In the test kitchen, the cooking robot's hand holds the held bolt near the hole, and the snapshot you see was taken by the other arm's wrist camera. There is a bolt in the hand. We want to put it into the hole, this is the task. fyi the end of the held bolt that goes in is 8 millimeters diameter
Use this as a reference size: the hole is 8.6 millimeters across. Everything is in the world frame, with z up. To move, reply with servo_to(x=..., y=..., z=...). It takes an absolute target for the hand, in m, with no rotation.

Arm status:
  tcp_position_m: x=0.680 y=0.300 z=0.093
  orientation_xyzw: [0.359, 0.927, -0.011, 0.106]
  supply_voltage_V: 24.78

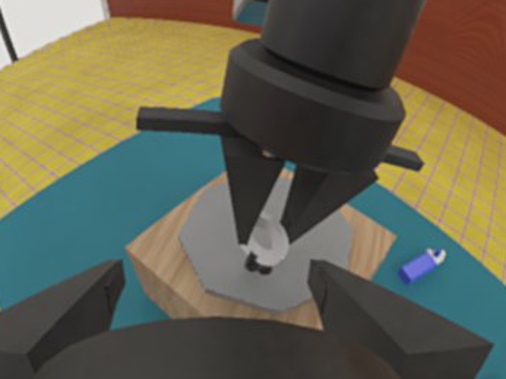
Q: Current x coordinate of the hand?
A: 0.680
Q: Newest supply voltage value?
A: 24.78 V
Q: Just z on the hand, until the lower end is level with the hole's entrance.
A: servo_to(x=0.680, y=0.300, z=0.092)
